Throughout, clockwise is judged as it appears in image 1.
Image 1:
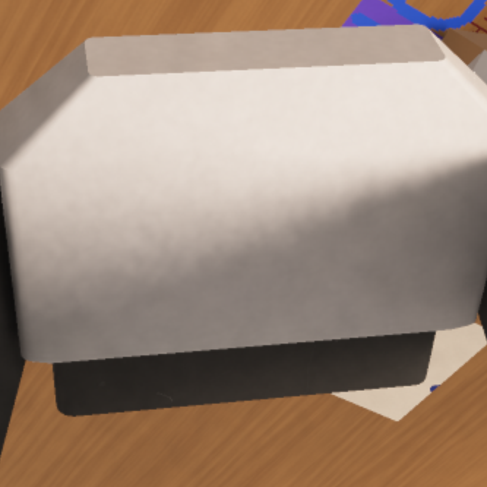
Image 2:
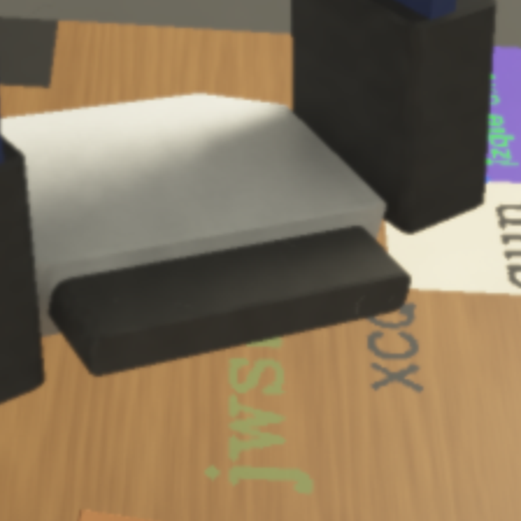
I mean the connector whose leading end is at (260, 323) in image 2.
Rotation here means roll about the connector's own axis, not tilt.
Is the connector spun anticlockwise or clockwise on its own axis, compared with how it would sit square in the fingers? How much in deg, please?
anticlockwise, 9°
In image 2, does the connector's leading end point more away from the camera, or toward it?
toward
